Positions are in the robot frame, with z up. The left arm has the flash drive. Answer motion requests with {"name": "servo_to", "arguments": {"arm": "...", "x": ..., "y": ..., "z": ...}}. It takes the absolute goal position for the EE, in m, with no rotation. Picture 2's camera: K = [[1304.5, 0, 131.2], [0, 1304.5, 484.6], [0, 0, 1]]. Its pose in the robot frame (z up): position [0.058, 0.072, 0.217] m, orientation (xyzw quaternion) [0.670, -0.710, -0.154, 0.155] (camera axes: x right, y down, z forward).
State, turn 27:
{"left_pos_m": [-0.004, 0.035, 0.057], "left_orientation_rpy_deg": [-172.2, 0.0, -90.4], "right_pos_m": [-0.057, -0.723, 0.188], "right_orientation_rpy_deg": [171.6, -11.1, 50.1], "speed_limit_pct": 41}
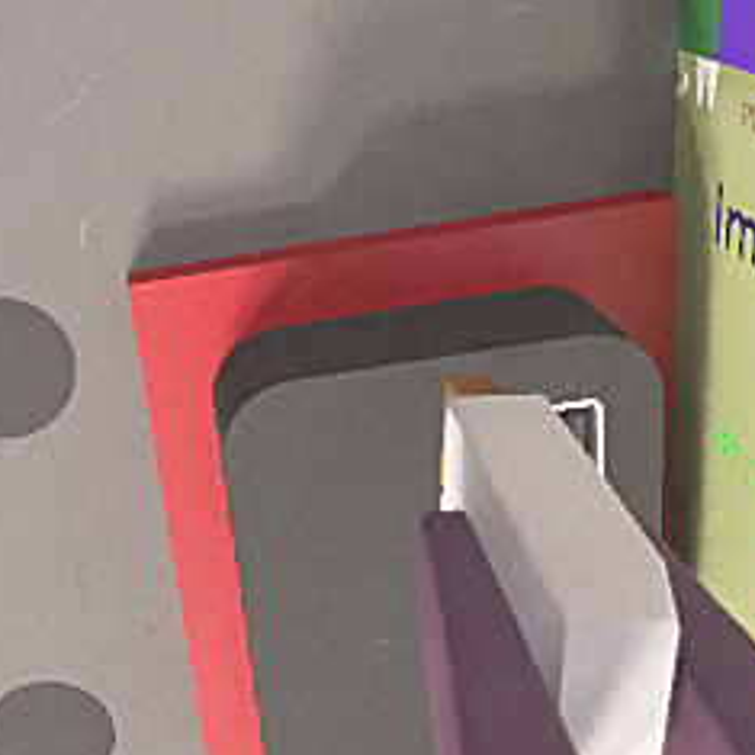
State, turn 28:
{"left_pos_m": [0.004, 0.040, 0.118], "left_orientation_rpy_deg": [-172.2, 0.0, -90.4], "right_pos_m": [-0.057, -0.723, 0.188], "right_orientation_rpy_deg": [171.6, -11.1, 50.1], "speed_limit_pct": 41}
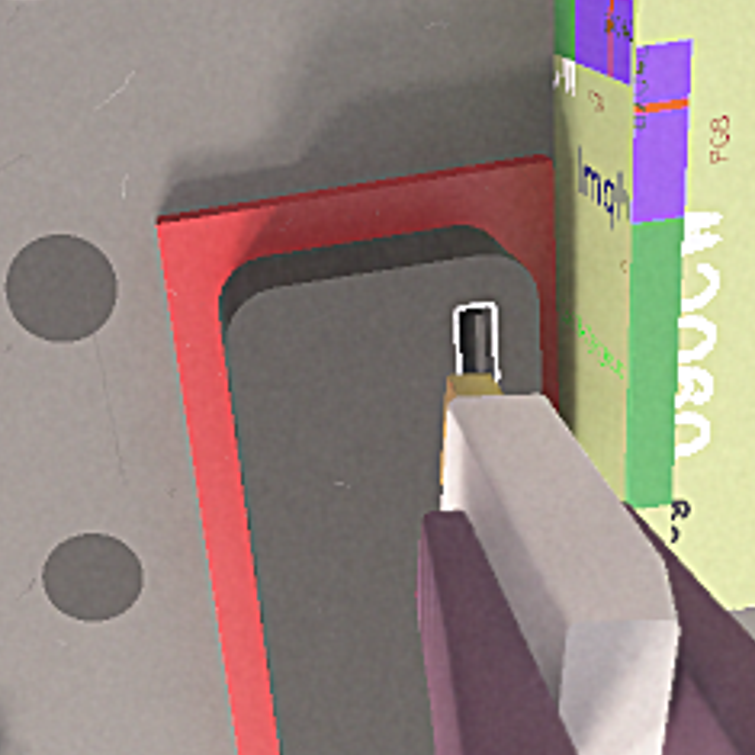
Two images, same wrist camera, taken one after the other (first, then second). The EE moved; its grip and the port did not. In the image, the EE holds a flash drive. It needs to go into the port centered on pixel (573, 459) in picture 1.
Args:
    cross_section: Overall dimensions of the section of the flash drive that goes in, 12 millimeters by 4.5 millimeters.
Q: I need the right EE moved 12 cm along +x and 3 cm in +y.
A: {"name": "servo_to", "arguments": {"arm": "right", "x": 0.063, "y": -0.693, "z": 0.188}}
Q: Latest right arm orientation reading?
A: [171.6, -11.1, 50.1]
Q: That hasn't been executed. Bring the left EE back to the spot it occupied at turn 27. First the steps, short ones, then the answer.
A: Now at [0.004, 0.040, 0.118]
Move by [-0.008, -0.005, -0.061]
x: 0.004 - 0.008 = -0.004
y: 0.040 - 0.005 = 0.035
z: 0.118 - 0.061 = 0.057
Final answer: {"name": "servo_to", "arguments": {"arm": "left", "x": -0.004, "y": 0.035, "z": 0.057}}
